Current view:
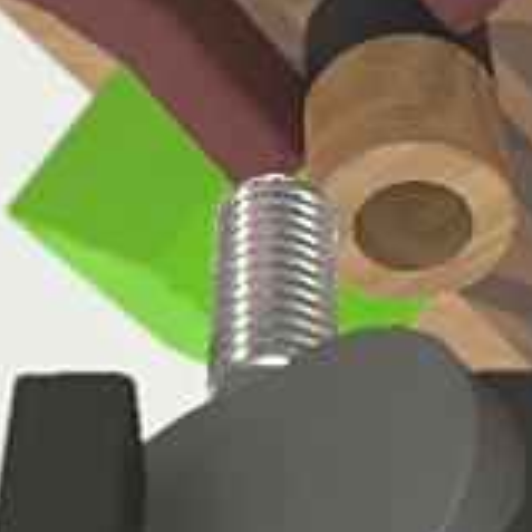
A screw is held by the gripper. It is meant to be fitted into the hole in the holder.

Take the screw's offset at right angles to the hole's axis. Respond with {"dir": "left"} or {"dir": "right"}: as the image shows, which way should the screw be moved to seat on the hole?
{"dir": "right"}
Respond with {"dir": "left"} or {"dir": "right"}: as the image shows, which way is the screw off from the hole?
{"dir": "left"}
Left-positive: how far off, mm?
11.5 mm
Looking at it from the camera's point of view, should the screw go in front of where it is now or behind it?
behind
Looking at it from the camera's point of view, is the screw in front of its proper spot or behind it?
front
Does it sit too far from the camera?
No.
